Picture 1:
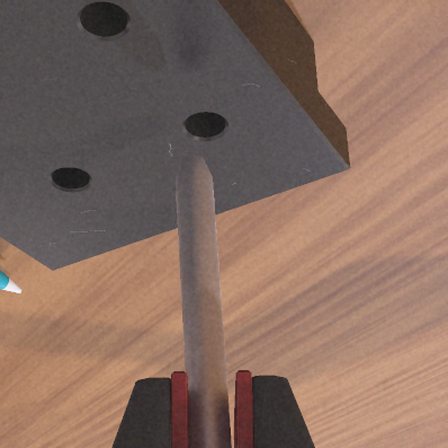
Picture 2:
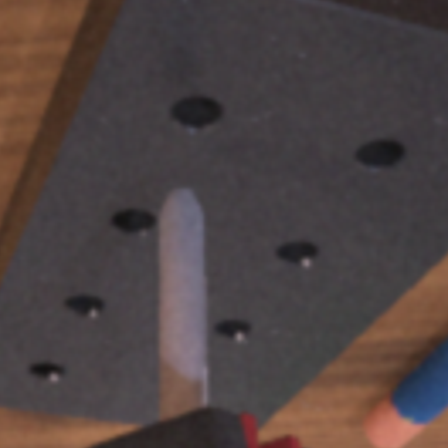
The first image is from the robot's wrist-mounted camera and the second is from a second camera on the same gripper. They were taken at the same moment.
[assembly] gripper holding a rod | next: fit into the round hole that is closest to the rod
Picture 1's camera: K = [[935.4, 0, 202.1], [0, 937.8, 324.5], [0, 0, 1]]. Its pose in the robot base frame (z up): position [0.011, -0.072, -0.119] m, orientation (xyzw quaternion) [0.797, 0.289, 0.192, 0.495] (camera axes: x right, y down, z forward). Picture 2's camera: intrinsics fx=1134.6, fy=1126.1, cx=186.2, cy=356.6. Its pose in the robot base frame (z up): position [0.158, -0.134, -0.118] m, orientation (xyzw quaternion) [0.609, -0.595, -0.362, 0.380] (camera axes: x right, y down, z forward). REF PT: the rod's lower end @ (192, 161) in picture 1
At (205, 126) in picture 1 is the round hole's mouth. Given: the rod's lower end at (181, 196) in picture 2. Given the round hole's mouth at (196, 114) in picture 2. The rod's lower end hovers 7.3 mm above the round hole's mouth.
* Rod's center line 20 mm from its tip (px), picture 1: (202, 324)
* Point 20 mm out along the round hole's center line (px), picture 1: (209, 275)
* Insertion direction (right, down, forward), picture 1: [-0.02, -0.90, 0.44]
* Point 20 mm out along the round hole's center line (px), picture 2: (200, 292)
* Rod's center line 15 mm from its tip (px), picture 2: (182, 328)
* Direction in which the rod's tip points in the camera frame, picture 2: [-0.01, -0.87, 0.49]
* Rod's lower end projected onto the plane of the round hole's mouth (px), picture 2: (180, 135)
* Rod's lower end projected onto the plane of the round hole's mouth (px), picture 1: (191, 109)

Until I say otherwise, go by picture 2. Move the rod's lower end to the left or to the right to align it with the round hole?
Right

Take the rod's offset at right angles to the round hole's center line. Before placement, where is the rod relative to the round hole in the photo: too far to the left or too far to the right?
It's too far to the left.

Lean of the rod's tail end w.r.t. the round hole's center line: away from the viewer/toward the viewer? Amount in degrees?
2° toward

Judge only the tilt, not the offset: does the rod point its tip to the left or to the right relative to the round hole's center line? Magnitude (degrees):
0°

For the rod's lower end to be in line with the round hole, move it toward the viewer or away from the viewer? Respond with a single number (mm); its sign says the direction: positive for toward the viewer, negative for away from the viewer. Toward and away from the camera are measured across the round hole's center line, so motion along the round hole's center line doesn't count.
3

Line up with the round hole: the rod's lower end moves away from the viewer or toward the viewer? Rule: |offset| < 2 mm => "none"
Toward

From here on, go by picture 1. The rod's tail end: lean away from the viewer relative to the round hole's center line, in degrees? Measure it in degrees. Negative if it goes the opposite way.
1
